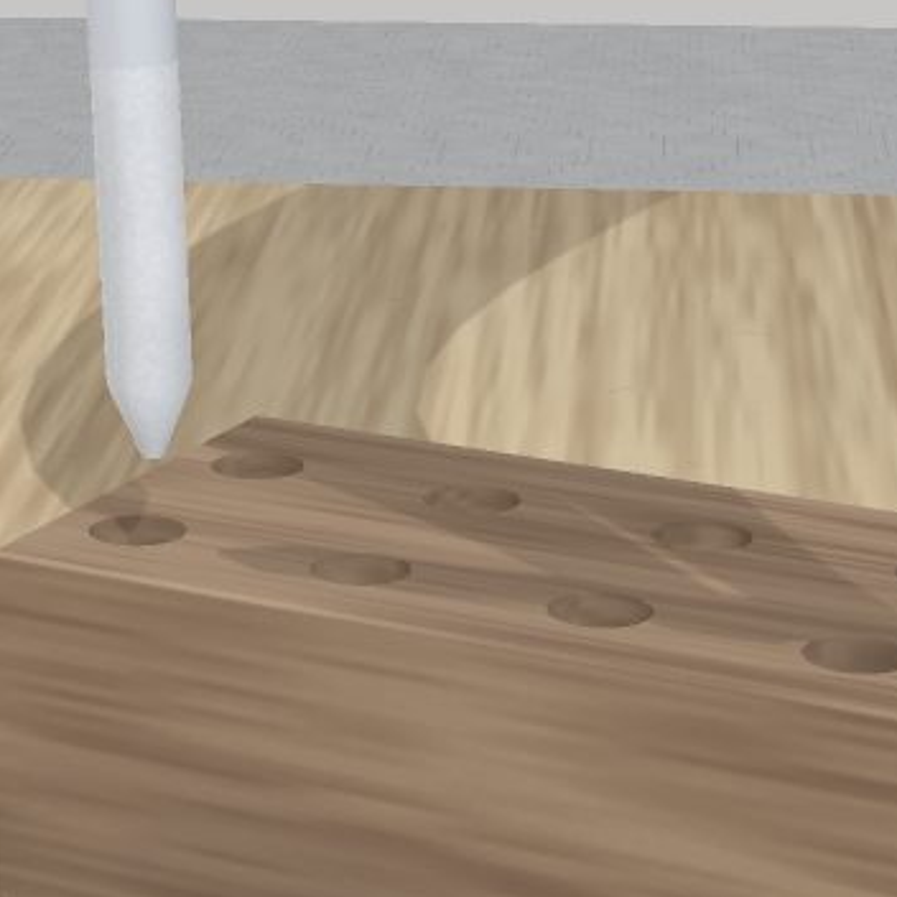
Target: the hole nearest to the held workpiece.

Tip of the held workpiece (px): [153, 456]
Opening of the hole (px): [137, 530]
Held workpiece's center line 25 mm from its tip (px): [143, 255]
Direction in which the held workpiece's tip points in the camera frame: [0.05, 0.96, 0.27]
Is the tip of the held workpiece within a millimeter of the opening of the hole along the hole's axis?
No
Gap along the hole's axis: 11 mm
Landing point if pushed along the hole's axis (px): [154, 543]
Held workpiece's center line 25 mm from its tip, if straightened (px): [150, 255]
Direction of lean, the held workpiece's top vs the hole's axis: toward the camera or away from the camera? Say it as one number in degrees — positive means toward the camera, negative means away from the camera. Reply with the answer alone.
-1
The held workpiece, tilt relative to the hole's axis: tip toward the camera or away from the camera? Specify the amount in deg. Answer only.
1° toward
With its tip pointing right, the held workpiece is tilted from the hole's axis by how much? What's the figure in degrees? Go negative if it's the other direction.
2
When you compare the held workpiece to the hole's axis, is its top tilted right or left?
Left
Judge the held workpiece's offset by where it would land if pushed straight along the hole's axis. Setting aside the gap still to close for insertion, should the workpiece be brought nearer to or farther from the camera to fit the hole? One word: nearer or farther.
farther
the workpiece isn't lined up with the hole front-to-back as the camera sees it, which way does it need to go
back, away from the camera
